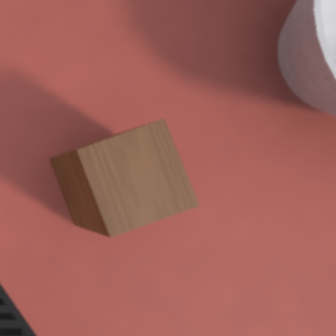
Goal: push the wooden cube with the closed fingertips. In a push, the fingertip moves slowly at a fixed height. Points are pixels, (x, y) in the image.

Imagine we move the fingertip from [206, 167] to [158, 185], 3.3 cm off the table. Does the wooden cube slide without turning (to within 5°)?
No
